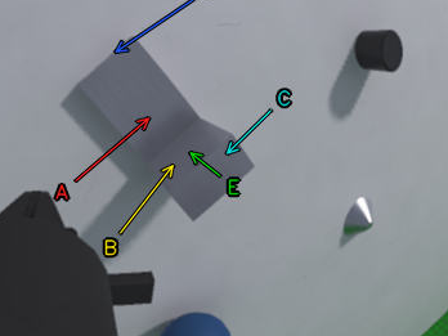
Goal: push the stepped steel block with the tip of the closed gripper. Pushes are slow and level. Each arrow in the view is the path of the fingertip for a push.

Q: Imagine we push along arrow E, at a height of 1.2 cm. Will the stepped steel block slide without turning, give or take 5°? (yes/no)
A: yes
